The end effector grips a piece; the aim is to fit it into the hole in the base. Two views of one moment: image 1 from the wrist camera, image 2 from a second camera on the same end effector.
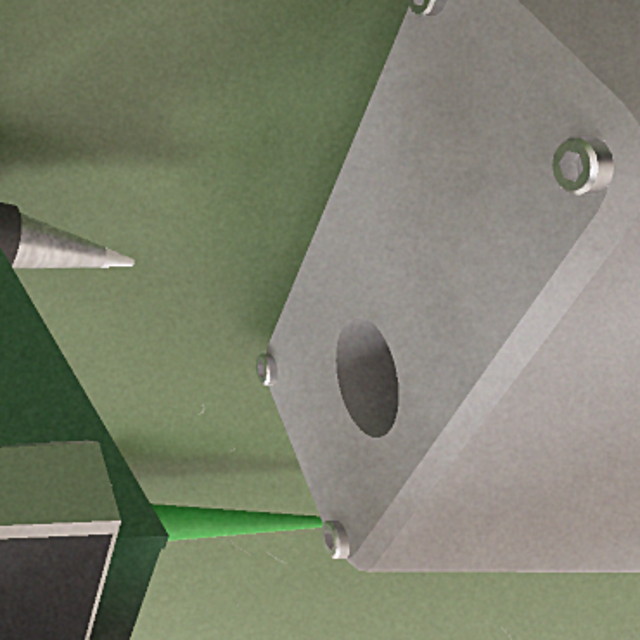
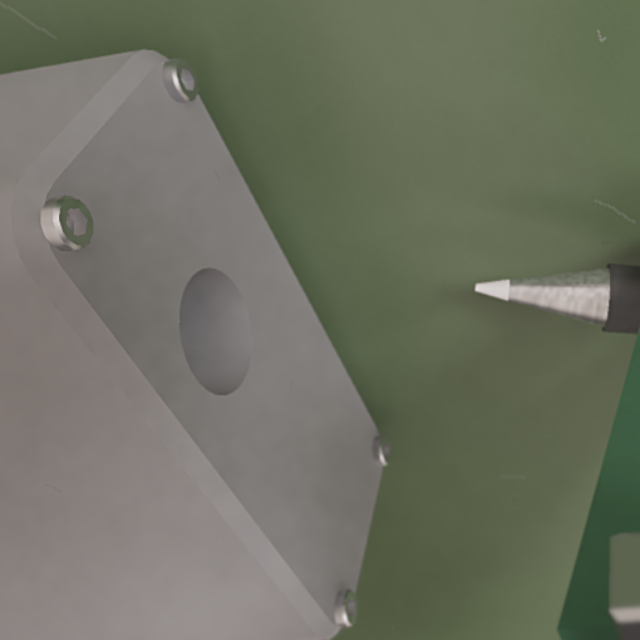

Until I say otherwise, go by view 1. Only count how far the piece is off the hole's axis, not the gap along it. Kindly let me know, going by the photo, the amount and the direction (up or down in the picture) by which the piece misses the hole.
Up, 17.9 mm
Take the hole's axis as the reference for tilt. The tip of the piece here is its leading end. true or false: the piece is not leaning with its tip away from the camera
false
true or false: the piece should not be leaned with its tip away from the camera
true
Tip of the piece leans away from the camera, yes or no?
Yes
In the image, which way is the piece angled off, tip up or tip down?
Tip down
